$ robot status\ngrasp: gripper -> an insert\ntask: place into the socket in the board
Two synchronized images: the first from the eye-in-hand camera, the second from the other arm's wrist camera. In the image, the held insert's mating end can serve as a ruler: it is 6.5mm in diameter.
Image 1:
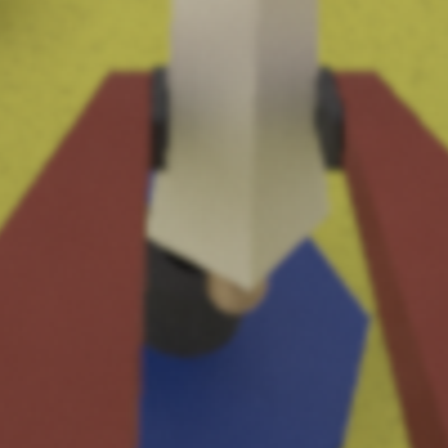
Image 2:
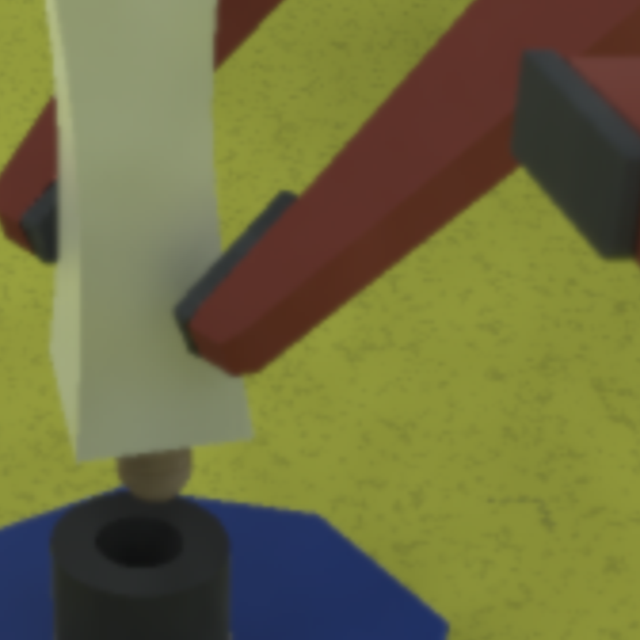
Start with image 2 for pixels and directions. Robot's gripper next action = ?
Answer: Tilt the insert's rear end 12° away from the camera, pivoting on its tip. Shift the insert 1 mm left and 8 mm toward the camera. Then slide it straight in.
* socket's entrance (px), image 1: x=194, y=245
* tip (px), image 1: x=236, y=295
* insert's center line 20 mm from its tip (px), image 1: x=240, y=157
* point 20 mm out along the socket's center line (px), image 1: x=220, y=131
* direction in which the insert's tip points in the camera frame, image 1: [0.00, 0.82, 0.58]
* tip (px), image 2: x=154, y=479
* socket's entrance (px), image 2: x=139, y=542
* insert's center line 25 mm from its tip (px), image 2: x=142, y=270
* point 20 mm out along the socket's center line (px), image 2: x=134, y=341
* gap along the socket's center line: 1 mm
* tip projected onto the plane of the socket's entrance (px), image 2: x=154, y=486
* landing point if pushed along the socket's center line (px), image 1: x=235, y=299
